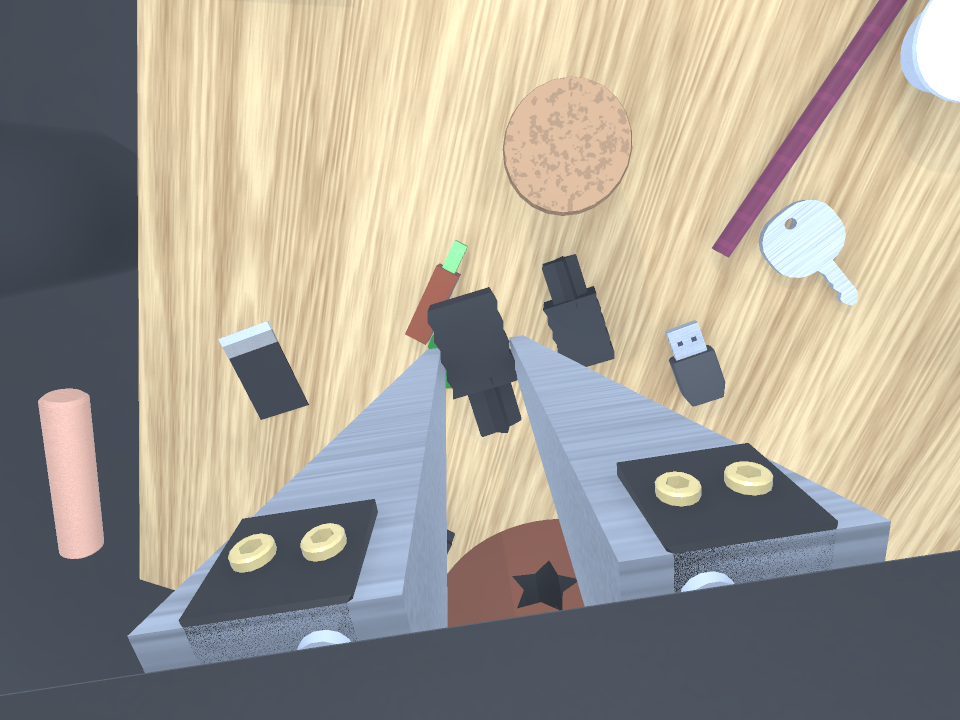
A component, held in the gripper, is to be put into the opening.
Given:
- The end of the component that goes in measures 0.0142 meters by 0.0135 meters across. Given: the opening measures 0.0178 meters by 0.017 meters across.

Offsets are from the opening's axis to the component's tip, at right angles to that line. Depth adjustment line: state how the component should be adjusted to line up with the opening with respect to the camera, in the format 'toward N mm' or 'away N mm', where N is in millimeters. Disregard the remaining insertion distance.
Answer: toward 42.1 mm

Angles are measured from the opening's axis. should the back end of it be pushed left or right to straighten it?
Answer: right

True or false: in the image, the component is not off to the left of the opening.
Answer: False

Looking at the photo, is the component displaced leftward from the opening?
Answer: Yes

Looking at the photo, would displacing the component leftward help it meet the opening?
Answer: No

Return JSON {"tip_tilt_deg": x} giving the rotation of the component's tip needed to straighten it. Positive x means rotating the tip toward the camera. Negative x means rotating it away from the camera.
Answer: {"tip_tilt_deg": -3}

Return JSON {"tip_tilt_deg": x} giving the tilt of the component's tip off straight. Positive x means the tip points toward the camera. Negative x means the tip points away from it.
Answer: {"tip_tilt_deg": 3}
